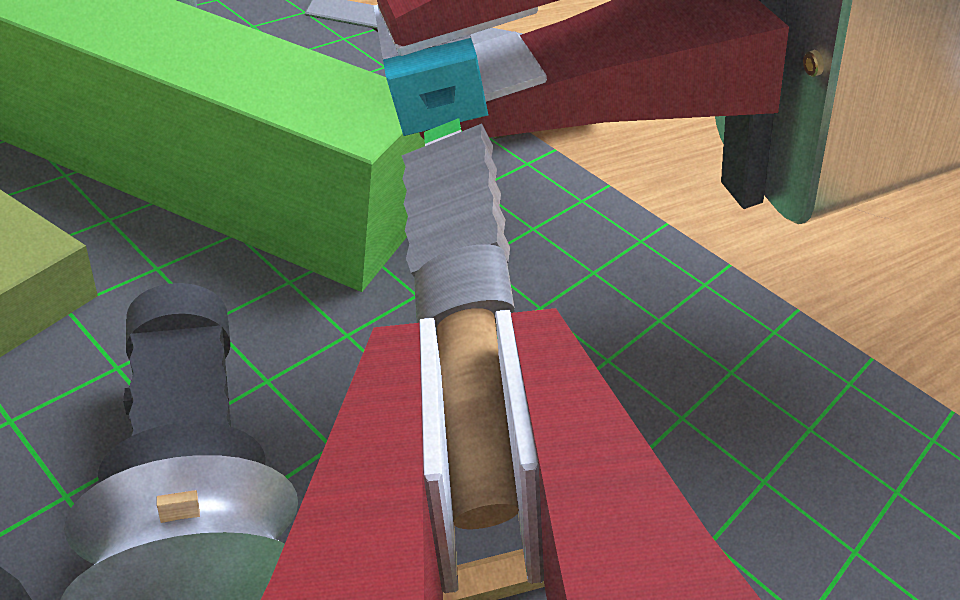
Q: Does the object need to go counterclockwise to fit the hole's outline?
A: No
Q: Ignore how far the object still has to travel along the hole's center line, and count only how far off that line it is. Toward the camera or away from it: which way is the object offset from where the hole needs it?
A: Toward
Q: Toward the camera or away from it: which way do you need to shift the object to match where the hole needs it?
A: Away
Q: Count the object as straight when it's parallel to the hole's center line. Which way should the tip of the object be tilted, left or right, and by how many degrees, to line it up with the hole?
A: Left, 5 degrees
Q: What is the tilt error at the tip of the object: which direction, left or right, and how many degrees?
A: Right, 5°
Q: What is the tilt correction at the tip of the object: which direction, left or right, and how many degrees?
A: Left, 5°
